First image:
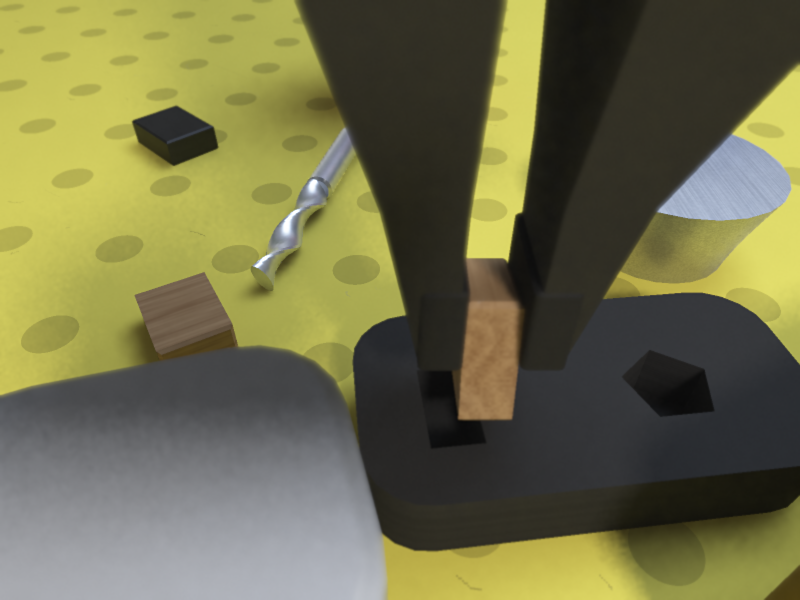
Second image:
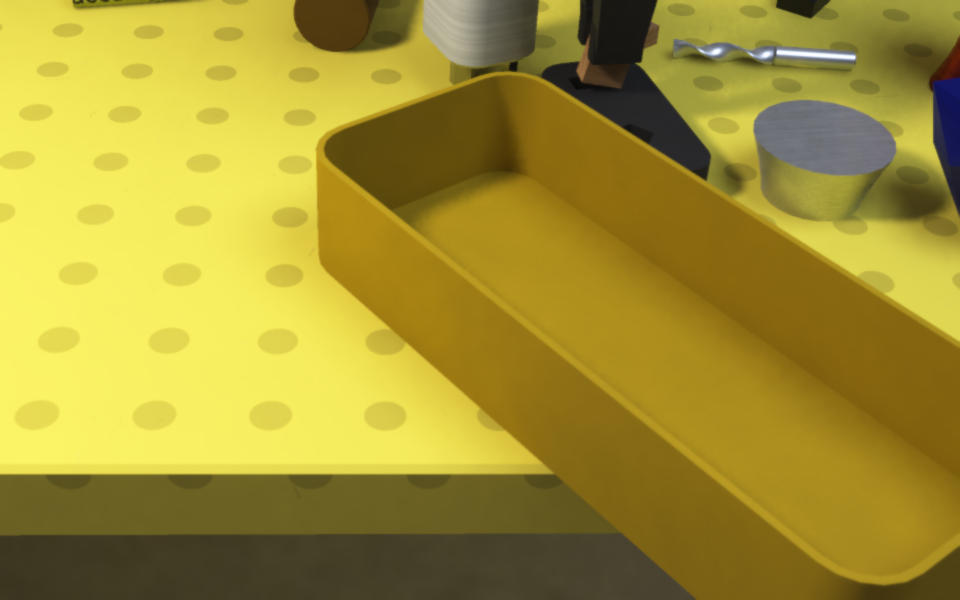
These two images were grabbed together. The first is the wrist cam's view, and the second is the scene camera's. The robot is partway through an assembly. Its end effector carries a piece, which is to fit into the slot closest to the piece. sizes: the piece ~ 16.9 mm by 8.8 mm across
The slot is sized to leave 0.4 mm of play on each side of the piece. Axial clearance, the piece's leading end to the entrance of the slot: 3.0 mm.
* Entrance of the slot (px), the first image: (449, 404)
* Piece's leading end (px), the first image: (478, 391)
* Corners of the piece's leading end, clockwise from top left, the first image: (455, 366), (493, 366), (505, 419), (462, 419)
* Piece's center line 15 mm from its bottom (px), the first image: (484, 319)
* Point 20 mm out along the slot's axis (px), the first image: (456, 326)
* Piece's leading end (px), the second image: (598, 81)
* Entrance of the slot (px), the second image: (592, 81)
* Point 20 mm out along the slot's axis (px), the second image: (597, 36)
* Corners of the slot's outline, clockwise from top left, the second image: (567, 78), (608, 73), (617, 85), (576, 89)
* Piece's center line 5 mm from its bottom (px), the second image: (602, 70)
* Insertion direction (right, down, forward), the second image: [-0.05, 0.78, 0.62]
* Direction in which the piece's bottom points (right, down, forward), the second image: [-0.27, 0.78, 0.57]
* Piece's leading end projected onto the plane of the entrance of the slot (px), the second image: (597, 87)
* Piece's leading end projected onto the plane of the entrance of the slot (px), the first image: (477, 401)
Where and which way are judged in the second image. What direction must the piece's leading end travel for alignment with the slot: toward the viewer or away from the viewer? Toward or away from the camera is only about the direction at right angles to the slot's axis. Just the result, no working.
Away
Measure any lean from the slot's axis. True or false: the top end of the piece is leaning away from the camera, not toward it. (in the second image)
True
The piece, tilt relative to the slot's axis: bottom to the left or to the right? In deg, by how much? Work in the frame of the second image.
12 degrees left
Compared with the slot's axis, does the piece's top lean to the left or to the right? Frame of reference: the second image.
Right
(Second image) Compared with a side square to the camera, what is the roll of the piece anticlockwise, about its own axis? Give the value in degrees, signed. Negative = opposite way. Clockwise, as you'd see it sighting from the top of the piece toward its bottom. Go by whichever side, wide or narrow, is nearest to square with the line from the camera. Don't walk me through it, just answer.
24
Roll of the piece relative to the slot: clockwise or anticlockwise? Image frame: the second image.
Clockwise
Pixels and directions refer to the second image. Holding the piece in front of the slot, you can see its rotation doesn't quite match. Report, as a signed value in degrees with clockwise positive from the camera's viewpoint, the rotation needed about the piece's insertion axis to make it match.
-7 degrees
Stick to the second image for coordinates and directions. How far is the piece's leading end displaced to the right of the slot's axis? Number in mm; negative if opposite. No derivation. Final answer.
2.2
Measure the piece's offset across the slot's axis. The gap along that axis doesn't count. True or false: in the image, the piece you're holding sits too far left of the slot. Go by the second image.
False
